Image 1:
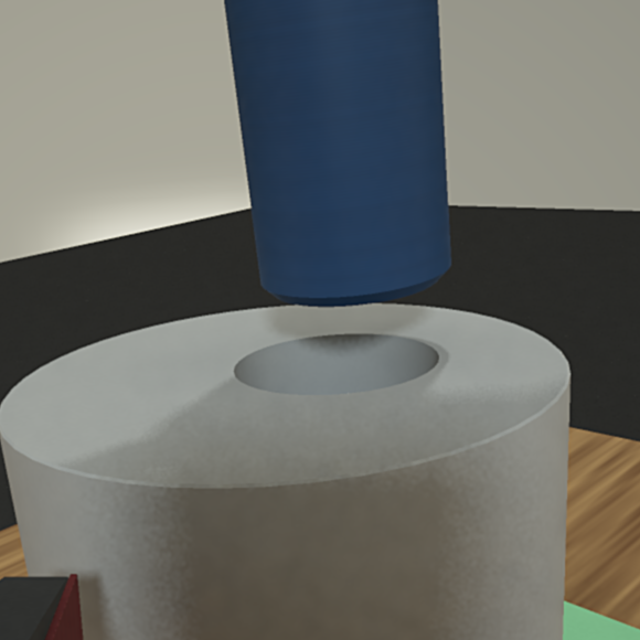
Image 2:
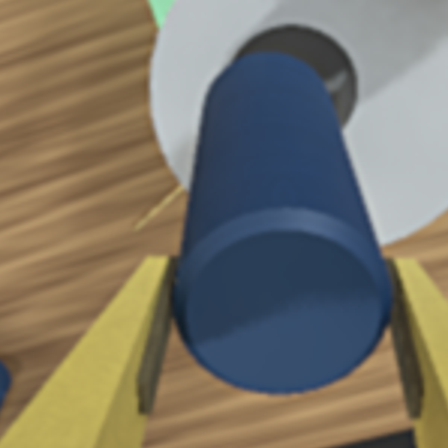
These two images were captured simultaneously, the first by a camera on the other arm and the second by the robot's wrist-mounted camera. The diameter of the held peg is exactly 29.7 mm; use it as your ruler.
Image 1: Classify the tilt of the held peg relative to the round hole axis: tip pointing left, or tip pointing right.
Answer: Right
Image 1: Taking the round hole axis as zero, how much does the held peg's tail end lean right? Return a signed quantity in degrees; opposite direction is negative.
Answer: -2.0
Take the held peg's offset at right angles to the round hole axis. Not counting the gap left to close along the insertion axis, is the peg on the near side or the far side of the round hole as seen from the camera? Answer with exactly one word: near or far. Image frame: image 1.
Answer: far
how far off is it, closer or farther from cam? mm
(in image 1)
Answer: farther, 4.3 mm
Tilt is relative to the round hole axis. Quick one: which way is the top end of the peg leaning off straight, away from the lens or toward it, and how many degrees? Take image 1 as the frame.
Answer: Toward the lens, 2.1°
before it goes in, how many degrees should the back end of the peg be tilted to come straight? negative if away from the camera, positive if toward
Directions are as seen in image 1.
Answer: -2.1°
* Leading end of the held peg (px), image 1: (355, 283)
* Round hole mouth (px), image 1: (335, 361)
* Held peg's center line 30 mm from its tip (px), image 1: (337, 81)
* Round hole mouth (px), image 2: (291, 91)
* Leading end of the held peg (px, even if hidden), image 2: (267, 113)
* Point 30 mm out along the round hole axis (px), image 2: (292, 136)
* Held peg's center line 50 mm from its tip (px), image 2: (275, 210)
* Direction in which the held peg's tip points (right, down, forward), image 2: [-0.03, -0.42, 0.91]
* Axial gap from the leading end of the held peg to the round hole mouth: 11.2 mm
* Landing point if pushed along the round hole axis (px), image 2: (268, 97)
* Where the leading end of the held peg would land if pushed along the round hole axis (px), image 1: (359, 352)
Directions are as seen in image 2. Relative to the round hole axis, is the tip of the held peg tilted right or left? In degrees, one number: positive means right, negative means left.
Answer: -2.8
